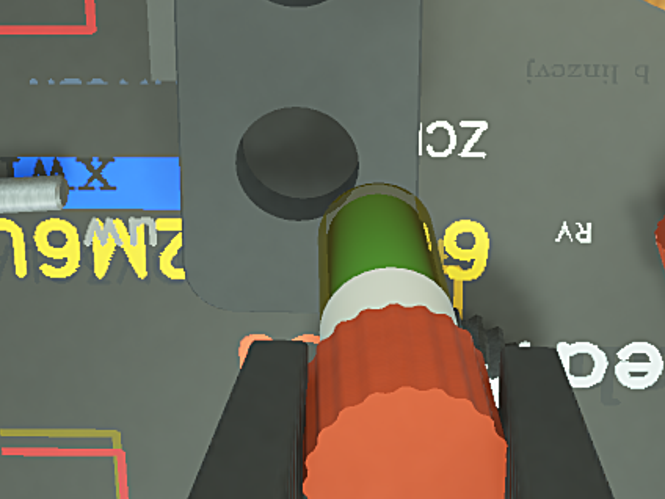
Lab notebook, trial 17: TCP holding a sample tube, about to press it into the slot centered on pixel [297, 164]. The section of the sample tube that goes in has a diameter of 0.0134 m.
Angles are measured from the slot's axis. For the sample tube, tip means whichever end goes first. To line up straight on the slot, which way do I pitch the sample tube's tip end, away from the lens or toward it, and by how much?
Toward the lens, 2°
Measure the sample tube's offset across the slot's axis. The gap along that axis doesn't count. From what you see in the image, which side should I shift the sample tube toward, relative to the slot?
The left
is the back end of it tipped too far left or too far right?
right
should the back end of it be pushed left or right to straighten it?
left
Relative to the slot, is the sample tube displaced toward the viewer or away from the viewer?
Toward the viewer
